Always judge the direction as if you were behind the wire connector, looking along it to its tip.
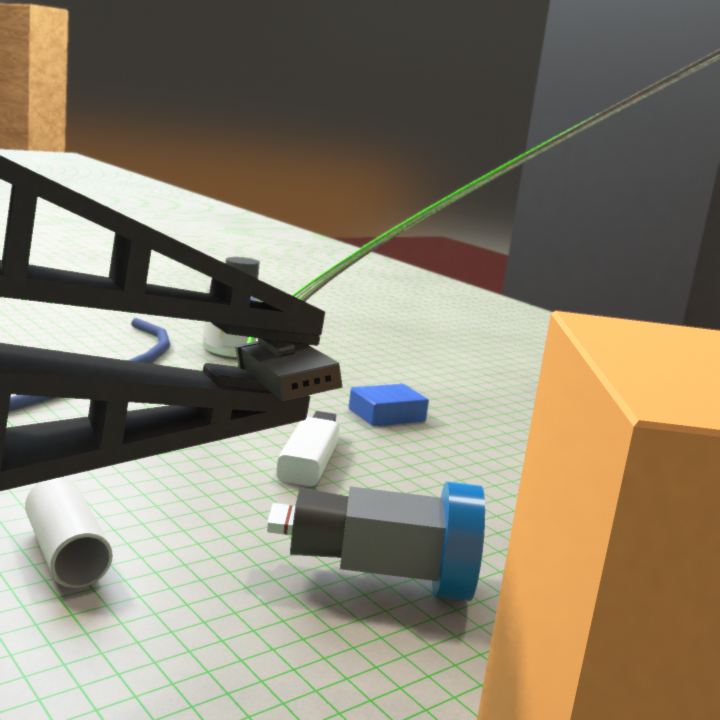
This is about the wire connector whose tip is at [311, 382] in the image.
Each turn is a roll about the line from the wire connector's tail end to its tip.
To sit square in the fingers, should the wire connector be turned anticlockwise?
Yes
